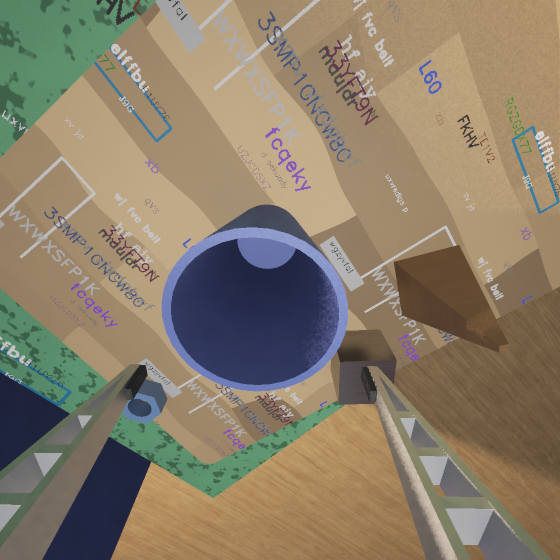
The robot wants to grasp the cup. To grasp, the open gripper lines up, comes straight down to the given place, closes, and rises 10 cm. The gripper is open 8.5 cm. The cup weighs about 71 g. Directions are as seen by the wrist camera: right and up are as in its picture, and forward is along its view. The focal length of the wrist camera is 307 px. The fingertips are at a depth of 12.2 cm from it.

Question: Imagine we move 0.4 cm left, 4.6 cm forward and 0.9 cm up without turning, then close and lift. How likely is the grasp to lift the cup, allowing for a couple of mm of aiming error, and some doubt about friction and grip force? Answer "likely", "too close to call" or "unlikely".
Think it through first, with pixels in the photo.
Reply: Open fingertips: (177, 328) and (332, 330)
Their height above the table: 7.2 cm
Way in: clear.
The fingers overlap it by 4.2 cm from their tips.
They meet a corner or a slope.
That's too steep for friction to hold.
Answer: unlikely

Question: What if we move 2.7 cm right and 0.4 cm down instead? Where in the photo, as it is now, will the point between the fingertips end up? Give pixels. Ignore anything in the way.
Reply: (322, 379)

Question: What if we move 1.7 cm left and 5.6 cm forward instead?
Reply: (233, 341)

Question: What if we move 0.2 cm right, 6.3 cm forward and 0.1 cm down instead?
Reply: (266, 341)

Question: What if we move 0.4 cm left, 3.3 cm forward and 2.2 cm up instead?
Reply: (251, 306)
